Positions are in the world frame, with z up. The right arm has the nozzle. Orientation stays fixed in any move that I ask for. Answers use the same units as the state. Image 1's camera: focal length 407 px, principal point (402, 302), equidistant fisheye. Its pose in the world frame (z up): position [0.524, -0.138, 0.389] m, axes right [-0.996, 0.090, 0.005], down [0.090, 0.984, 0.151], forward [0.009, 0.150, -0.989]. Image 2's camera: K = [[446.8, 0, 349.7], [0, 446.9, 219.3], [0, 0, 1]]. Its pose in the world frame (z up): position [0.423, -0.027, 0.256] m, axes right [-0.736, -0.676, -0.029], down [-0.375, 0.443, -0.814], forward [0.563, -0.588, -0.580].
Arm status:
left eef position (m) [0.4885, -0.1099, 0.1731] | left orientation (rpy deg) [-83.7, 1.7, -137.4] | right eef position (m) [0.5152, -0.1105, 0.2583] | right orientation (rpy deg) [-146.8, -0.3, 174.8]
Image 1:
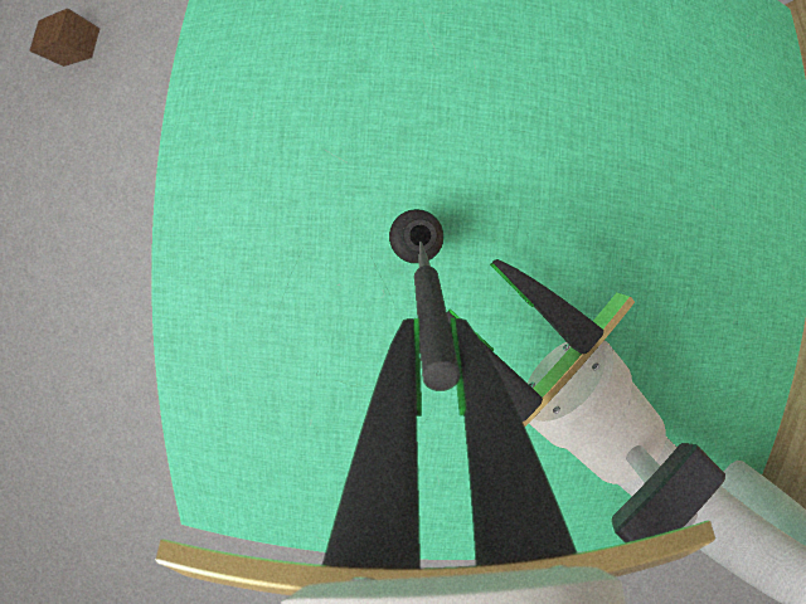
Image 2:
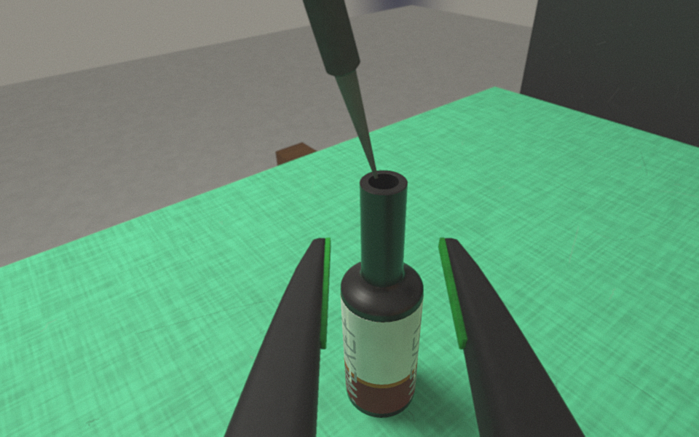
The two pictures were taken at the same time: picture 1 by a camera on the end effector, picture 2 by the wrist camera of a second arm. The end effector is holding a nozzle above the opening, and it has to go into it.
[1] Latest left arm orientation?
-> [-83.7, 1.7, -137.4]
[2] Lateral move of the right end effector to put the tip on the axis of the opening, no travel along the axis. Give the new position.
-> [0.5150, -0.1145, 0.2583]
